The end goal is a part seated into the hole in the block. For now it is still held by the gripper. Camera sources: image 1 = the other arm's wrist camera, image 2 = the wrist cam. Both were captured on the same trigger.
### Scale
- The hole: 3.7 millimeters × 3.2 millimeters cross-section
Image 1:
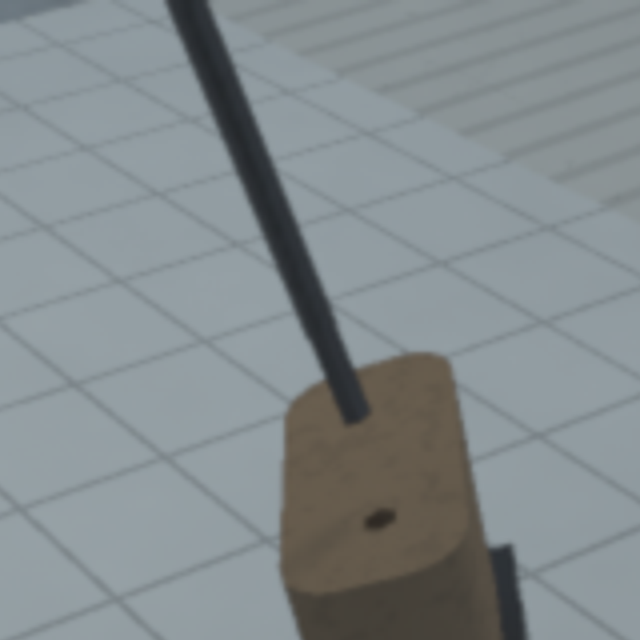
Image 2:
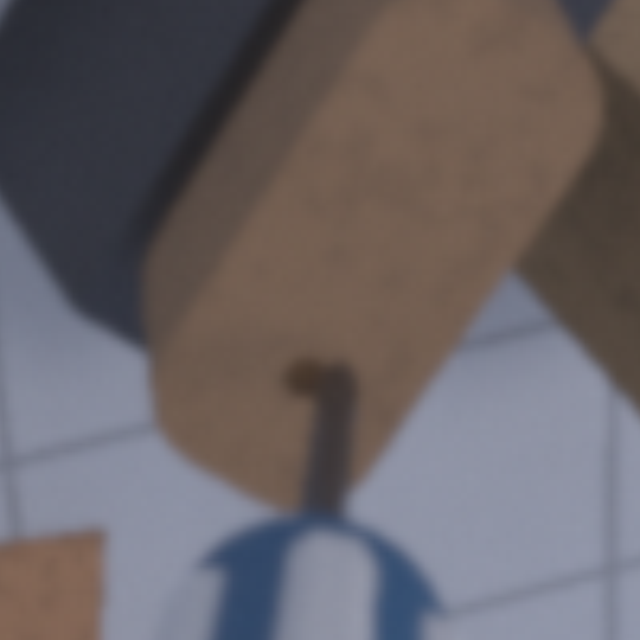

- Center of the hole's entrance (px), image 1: (379, 519)
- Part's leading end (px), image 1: (357, 417)
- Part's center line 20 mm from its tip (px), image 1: (281, 233)
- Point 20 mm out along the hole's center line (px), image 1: (335, 342)
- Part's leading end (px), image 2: (338, 380)
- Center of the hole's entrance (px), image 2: (305, 378)
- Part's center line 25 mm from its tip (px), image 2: (329, 462)
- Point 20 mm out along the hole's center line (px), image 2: (321, 467)
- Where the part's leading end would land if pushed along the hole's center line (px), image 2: (330, 340)
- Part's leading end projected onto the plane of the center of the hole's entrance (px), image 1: (378, 499)
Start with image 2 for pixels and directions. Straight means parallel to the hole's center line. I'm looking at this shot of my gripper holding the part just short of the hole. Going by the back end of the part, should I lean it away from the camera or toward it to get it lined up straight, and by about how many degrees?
Away from the camera, 6.8°
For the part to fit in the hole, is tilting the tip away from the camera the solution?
No
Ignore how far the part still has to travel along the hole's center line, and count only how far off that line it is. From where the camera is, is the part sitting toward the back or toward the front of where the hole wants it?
front
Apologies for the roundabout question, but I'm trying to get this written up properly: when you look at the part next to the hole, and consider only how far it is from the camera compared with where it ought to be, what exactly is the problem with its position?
It's too close to the camera
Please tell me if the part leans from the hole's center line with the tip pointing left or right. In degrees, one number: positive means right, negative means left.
4.1
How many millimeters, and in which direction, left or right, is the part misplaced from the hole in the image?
2.4 mm, right
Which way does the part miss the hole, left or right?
right
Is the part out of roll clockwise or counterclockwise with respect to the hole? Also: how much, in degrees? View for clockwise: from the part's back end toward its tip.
Can't tell exactly from this view: probably between 4.0° clockwise and 34.0° counterclockwise. A closer look or another angle would help.
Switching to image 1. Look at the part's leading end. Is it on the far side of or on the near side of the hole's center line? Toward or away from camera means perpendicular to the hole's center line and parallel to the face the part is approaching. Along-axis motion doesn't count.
Far side
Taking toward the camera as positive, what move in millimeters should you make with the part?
3.6 mm
